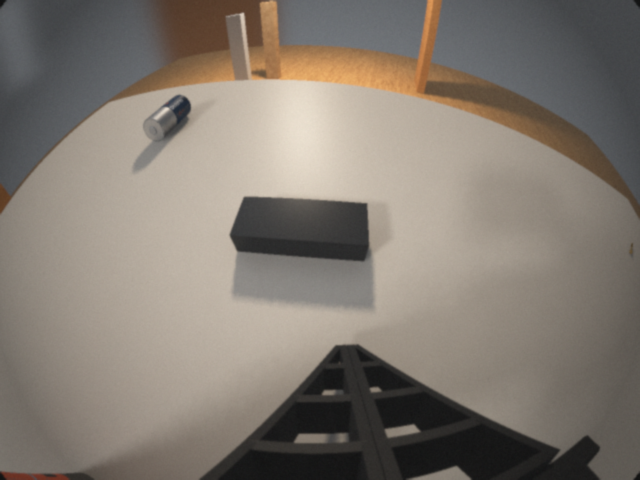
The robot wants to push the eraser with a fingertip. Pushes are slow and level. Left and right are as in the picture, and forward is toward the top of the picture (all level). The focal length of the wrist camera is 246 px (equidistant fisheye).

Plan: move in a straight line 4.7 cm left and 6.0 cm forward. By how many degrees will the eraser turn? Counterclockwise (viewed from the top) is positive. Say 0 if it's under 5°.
-23

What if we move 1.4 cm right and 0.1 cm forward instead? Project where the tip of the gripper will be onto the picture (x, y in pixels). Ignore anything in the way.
[383, 345]

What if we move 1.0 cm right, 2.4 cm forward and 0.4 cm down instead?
[368, 294]
